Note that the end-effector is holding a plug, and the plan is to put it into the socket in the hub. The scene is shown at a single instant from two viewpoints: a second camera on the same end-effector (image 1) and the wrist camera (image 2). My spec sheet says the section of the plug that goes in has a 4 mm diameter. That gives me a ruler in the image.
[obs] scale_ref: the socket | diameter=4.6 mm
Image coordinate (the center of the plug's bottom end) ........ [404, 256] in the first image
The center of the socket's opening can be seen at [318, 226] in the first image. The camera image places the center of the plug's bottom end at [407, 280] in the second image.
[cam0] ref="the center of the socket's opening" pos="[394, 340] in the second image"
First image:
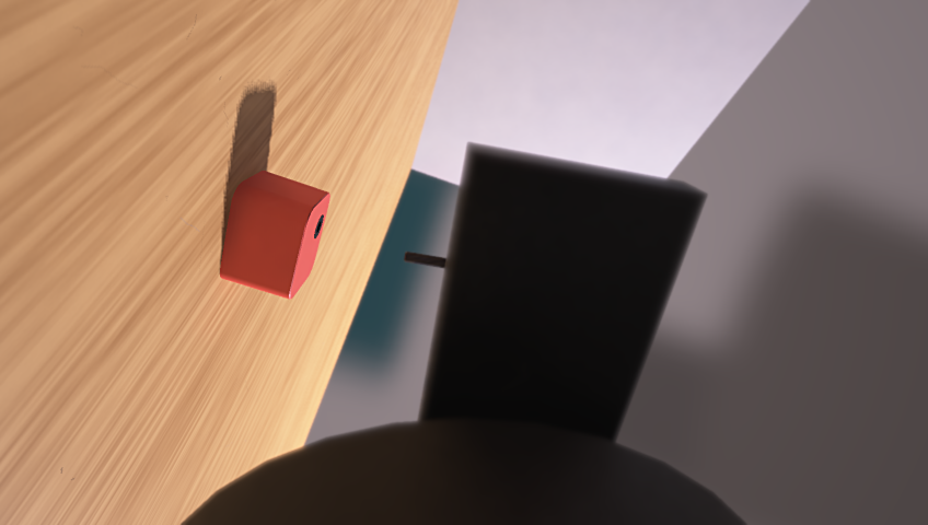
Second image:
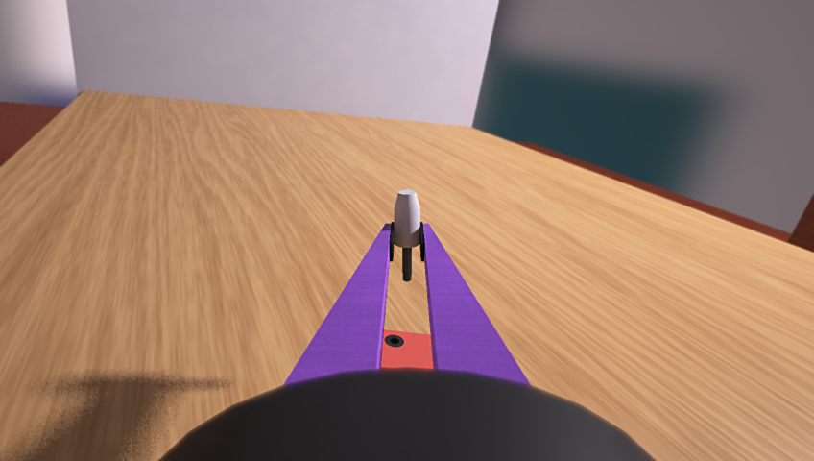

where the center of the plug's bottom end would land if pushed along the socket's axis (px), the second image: [396, 340]
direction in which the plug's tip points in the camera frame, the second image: [0.00, 0.93, 0.37]
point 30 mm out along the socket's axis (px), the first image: [399, 253]
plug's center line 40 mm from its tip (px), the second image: [407, 193]
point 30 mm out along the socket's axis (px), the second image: [404, 285]
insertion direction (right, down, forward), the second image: [-0.16, 0.92, 0.37]

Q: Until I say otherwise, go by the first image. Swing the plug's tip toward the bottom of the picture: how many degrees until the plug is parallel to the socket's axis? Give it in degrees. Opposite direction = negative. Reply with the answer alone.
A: -8.7

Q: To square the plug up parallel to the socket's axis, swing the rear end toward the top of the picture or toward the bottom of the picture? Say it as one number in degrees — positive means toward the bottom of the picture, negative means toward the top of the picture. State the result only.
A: 8.7
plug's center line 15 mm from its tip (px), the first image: [445, 263]

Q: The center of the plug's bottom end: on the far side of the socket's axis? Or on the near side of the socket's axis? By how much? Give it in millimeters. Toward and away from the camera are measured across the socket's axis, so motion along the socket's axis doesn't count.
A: far side, 1 mm
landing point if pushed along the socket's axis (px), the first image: [318, 228]

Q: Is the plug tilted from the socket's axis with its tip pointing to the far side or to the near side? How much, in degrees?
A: far side, 3.0°

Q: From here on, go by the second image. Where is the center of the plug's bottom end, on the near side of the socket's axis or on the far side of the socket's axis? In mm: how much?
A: 0 mm

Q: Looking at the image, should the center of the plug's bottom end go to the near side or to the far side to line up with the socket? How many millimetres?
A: 0 mm
